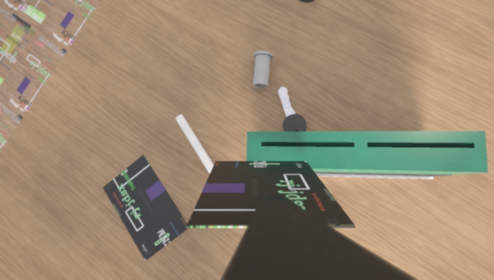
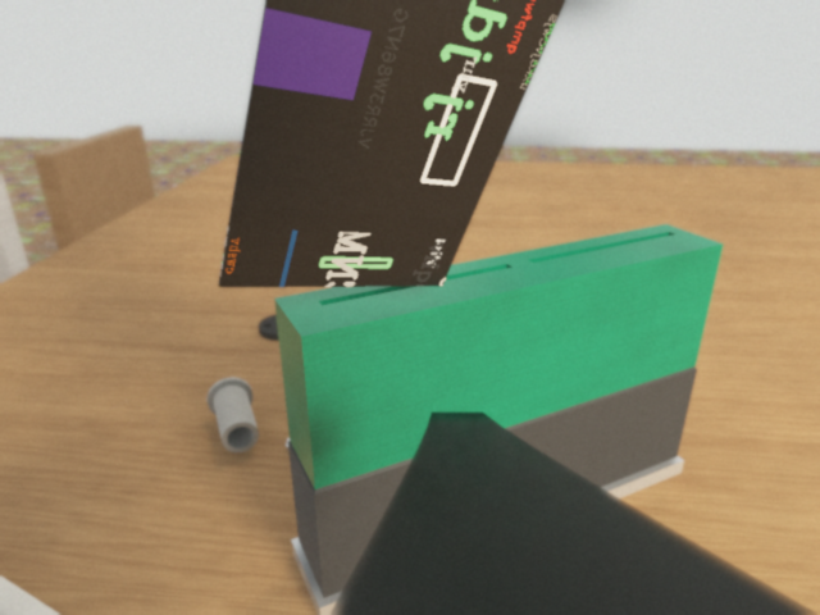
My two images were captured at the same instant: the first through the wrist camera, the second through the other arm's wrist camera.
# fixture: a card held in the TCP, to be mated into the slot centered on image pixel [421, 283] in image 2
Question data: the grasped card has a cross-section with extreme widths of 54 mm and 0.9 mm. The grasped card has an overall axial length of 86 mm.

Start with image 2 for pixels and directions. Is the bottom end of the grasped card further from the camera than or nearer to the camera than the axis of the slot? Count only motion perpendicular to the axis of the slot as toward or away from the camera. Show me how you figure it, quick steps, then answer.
Tip at [340, 286], slot at [421, 283]
Gap along the axis ≈ 8.9 mm
Pushed straight in, it lands at [342, 321]
Its miss has a component of 36.2 px nearer to the camera
Scale that way ≈ 1.7 px/mm
Offset = 36.2 / 1.7 = 21.3 mm
Final answer: nearer
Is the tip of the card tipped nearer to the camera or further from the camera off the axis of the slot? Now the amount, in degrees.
12° further
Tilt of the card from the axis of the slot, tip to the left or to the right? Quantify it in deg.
18° left
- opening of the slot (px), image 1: [306, 144]
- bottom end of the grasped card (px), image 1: [260, 161]
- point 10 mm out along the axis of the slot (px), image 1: [306, 142]
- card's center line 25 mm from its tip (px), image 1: [262, 173]
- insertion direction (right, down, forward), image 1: [0.20, 0.13, 0.97]
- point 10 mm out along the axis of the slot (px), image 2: [421, 247]
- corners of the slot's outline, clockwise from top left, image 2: [318, 301], [506, 263], [512, 267], [322, 305]
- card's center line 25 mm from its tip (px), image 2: [370, 189]
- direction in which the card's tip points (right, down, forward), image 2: [-0.31, 0.76, 0.57]
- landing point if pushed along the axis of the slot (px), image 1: [263, 162]
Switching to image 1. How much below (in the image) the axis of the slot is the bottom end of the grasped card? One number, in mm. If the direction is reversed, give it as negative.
10.9
